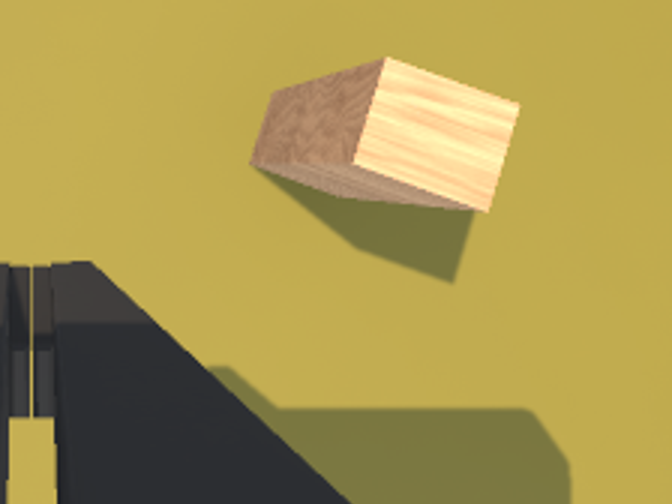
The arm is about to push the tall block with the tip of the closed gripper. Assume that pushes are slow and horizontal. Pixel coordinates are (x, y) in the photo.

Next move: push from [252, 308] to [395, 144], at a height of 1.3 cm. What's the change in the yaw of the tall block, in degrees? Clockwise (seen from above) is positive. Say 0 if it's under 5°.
-55
